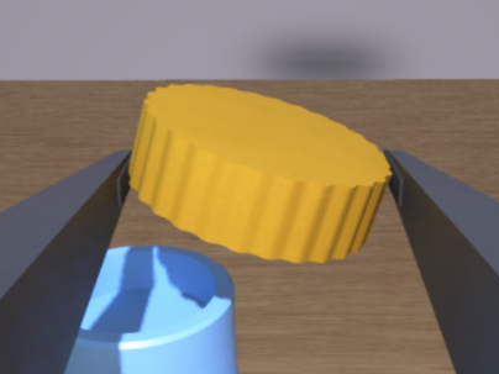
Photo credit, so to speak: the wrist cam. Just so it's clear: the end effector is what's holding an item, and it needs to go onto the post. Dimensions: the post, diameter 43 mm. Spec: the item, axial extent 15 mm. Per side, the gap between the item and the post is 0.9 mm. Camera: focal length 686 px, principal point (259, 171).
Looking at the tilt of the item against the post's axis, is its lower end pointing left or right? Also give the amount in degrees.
Left, 16 degrees

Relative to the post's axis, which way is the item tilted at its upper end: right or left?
Right

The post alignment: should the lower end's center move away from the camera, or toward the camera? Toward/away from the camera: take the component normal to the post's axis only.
Away

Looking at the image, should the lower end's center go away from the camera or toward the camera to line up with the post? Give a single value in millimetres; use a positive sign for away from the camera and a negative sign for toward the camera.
+3.0
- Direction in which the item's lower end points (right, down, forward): [-0.27, 0.90, 0.34]
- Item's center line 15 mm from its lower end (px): (270, 130)
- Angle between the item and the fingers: 89 degrees
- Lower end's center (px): (249, 197)

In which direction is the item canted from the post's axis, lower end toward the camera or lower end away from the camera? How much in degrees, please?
Away, 3 degrees

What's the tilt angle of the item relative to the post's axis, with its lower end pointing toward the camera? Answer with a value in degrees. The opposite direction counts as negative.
-3
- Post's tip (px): (135, 287)
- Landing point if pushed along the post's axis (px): (250, 288)
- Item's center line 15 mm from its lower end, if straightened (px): (249, 127)

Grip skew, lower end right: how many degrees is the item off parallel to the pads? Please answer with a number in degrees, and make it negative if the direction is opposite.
-16
